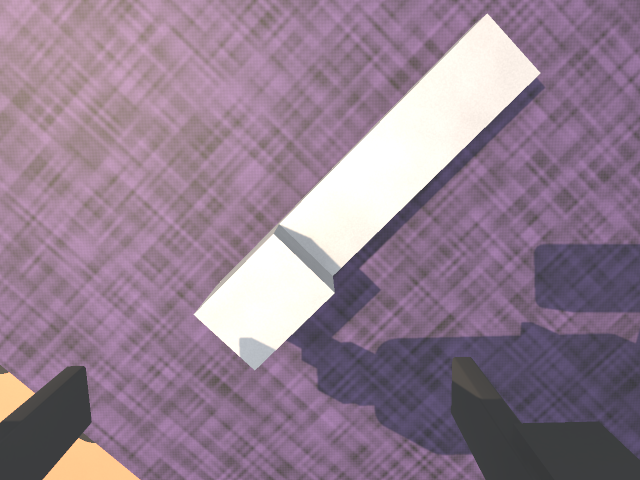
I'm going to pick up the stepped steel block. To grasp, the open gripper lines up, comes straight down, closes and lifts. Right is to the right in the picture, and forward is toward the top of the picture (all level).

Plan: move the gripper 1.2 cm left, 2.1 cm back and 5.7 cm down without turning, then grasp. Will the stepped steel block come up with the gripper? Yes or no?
No

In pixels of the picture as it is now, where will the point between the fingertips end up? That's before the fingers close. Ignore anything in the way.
[253, 368]

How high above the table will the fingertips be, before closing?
5.0 cm

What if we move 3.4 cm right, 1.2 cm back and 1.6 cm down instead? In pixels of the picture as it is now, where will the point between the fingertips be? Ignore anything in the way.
[392, 400]

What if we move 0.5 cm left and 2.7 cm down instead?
[262, 348]
